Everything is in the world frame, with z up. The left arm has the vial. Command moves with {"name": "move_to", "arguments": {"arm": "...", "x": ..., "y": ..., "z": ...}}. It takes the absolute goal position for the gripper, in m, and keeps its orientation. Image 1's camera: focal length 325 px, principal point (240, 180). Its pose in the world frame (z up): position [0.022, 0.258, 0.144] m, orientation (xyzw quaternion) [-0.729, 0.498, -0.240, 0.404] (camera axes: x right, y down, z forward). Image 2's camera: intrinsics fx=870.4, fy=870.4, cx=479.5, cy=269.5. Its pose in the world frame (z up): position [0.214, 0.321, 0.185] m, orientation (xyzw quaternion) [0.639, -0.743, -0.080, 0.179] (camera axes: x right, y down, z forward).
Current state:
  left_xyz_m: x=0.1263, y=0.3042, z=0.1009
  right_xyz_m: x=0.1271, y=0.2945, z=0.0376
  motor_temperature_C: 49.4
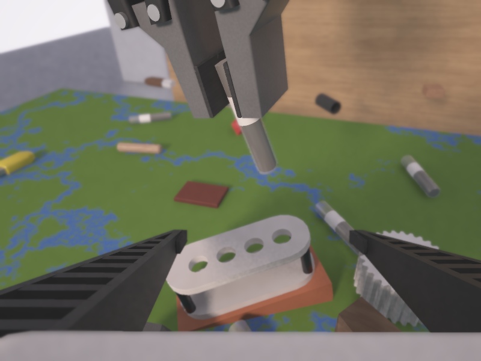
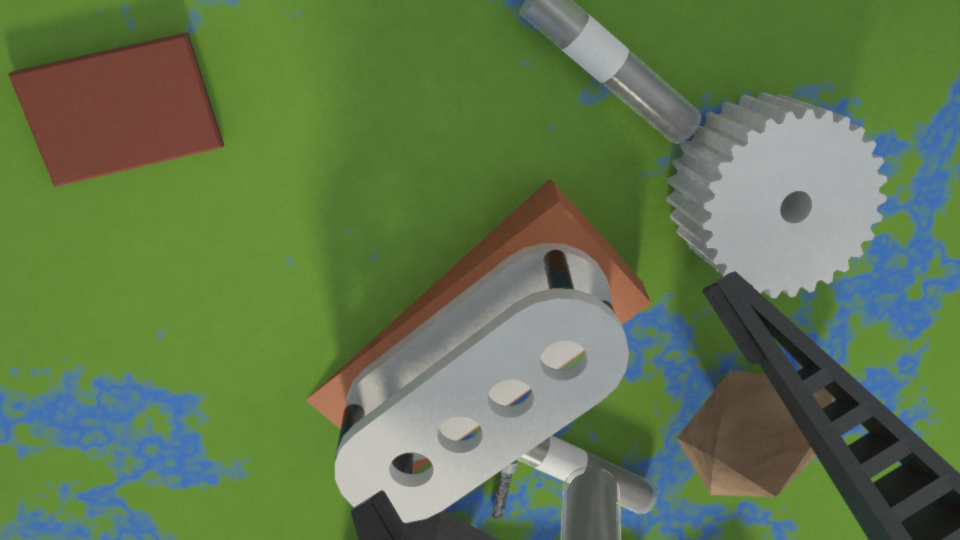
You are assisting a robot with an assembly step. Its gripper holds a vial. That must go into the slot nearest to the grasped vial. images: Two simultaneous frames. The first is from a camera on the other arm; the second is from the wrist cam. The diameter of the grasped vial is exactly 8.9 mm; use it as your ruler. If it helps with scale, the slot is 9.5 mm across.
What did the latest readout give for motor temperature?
49.4 C
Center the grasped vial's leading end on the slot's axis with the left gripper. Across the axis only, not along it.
{"name": "move_to", "arguments": {"arm": "left", "x": 0.1245, "y": 0.3044, "z": 0.1007}}
